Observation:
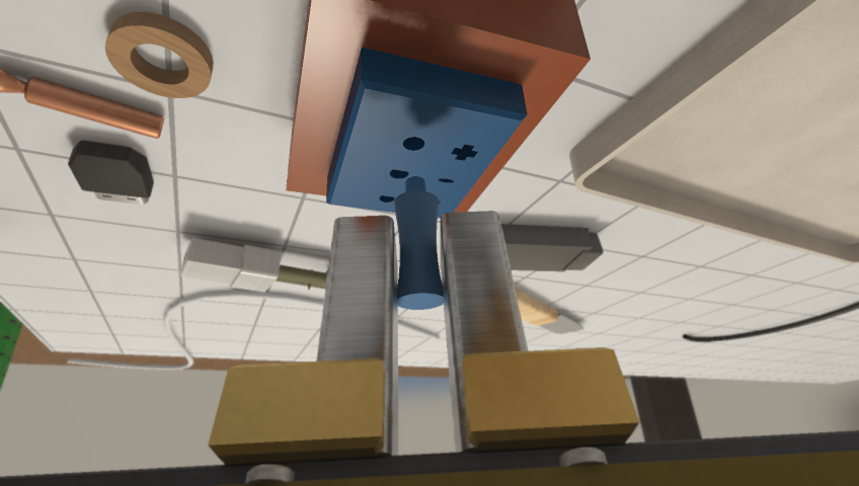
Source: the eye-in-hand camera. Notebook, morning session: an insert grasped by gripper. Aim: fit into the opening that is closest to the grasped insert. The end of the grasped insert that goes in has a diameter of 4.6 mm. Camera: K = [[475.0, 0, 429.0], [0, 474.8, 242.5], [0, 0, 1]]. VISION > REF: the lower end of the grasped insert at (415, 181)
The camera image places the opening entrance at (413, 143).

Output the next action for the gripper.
It's lined up and straight, so push it straight in.
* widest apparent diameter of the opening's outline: 22 px
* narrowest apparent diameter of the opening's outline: 14 px
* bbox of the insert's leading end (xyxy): [405, 176, 425, 187]
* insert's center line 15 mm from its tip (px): (417, 240)
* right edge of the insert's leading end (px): (425, 181)
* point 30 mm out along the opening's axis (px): (418, 259)
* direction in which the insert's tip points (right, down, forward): [-0.05, -0.90, 0.44]
